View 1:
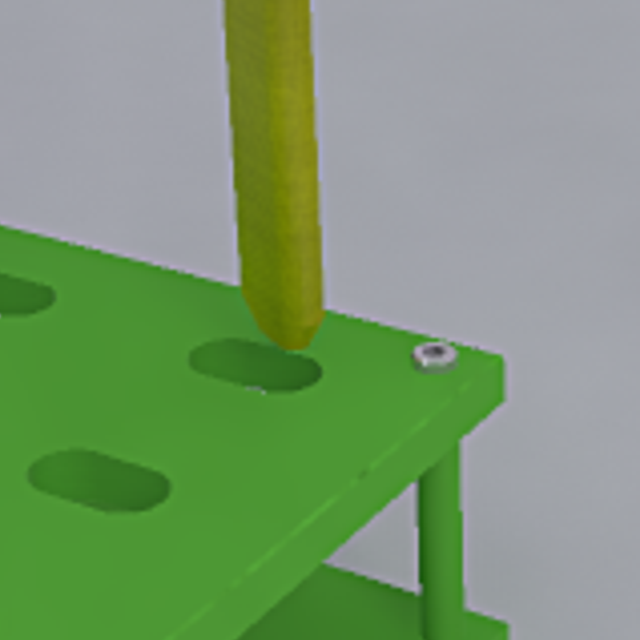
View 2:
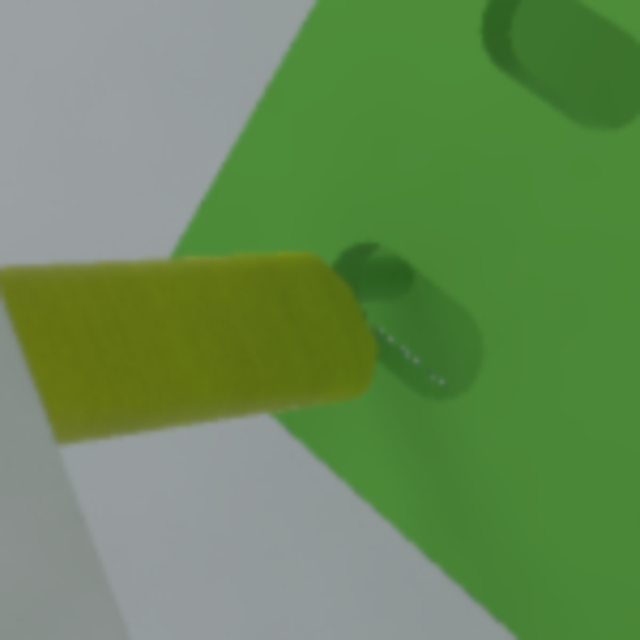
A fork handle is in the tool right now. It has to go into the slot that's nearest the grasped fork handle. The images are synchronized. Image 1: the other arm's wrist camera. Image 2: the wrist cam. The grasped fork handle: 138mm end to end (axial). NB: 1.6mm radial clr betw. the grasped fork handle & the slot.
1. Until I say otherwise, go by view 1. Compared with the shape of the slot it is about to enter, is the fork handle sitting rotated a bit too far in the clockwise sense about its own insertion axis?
Yes
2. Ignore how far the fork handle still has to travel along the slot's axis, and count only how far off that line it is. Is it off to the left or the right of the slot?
right
